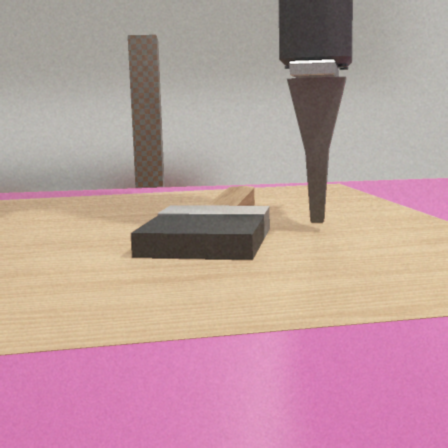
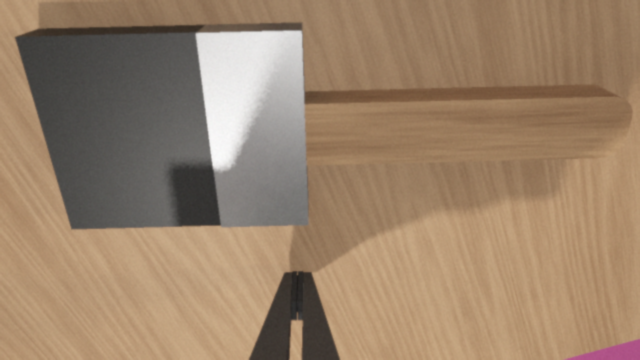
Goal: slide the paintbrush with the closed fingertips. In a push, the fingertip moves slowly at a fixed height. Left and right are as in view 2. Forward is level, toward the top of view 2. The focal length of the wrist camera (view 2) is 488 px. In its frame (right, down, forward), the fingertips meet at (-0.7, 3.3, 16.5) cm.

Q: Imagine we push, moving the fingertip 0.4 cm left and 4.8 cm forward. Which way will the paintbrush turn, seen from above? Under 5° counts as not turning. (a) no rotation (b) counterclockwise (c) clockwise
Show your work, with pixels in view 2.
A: The push goes from (298, 278) to (282, 146).
In view 2, it goes mostly up.
The center of mass is at (276, 129).
The push's line passes through the center of mass.
Pushing up, through the center of mass, slides it with almost no turn.
Answer: a

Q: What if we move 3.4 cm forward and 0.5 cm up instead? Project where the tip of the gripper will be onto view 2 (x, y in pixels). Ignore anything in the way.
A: (295, 196)

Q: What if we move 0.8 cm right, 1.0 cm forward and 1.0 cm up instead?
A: (324, 272)

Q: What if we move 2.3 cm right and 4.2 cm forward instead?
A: (372, 166)
